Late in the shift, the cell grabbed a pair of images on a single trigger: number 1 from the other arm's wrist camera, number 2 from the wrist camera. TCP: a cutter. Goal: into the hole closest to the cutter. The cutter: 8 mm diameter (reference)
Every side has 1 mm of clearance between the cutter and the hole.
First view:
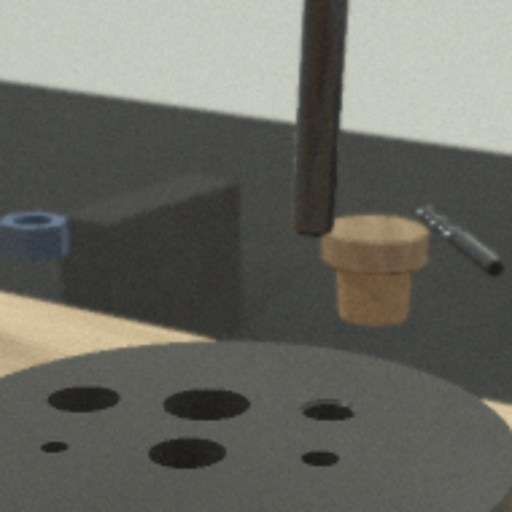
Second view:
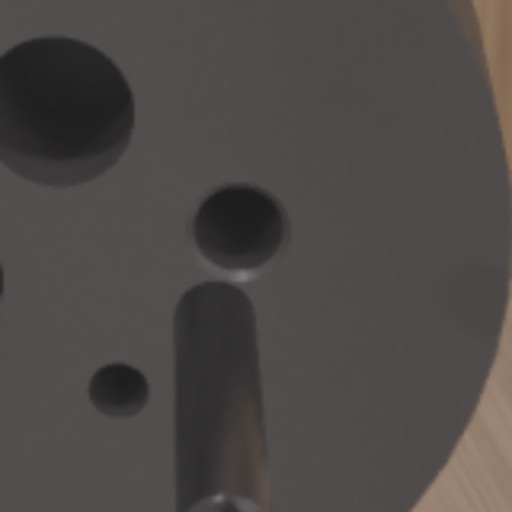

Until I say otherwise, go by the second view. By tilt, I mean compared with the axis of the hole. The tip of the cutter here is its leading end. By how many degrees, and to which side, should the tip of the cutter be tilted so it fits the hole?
3° to the right
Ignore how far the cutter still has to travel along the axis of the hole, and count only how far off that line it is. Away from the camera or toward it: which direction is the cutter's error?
Toward the camera.
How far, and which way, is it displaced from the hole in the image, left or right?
1.8 mm left
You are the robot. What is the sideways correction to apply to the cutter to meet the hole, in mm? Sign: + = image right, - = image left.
+1.8 mm
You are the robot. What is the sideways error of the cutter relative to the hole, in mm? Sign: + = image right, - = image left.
-1.8 mm
